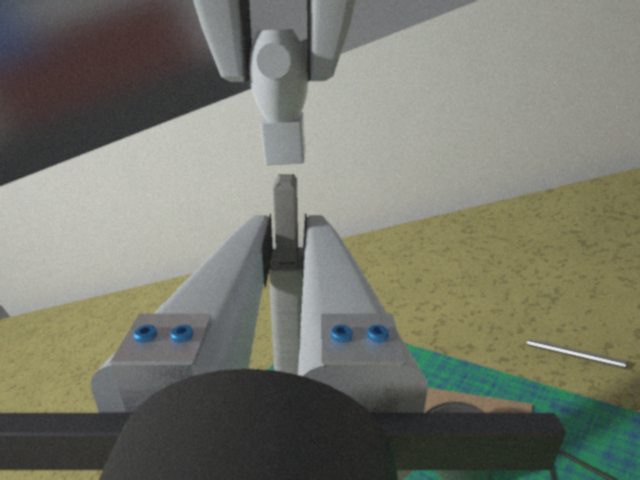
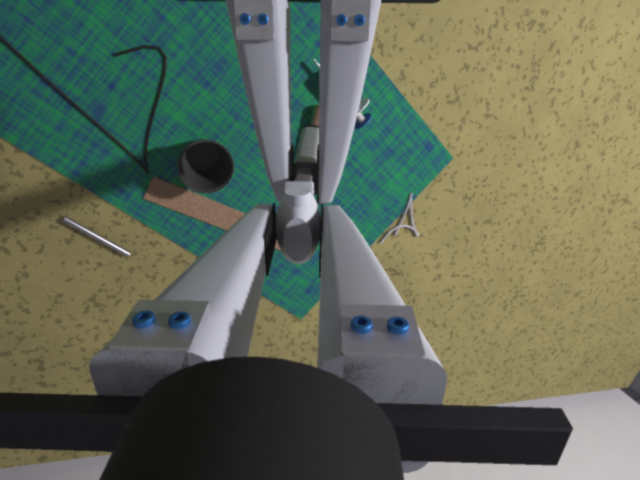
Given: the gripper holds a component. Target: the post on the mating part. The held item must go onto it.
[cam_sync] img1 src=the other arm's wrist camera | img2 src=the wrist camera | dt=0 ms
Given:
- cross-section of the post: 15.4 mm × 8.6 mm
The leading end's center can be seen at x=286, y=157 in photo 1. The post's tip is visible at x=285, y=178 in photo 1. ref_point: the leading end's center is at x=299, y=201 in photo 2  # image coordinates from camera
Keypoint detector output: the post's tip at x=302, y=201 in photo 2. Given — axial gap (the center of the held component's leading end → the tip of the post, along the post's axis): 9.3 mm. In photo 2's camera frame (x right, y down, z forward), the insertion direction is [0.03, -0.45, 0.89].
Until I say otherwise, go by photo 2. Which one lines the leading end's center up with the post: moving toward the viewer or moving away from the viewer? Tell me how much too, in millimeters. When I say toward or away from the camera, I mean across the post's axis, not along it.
away, 3.7 mm
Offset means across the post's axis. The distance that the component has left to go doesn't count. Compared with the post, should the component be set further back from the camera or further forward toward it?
Further back
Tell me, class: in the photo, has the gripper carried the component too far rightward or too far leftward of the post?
It has carried it too far leftward.
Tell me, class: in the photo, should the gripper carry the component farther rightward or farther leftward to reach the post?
It should carry it farther rightward.
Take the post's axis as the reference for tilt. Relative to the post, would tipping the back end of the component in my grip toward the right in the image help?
No
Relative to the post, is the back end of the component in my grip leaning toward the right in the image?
Yes
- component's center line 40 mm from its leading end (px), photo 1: x=276, y=37
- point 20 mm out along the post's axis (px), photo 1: x=283, y=125
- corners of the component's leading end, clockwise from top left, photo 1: x=270, y=151, x=305, y=149, x=304, y=163, x=264, y=165
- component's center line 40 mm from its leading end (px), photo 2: x=297, y=237
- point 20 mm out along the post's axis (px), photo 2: x=299, y=217
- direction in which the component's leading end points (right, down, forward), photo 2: [-0.02, -0.45, 0.89]
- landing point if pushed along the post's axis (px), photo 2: x=300, y=194
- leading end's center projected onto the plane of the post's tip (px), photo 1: x=287, y=181
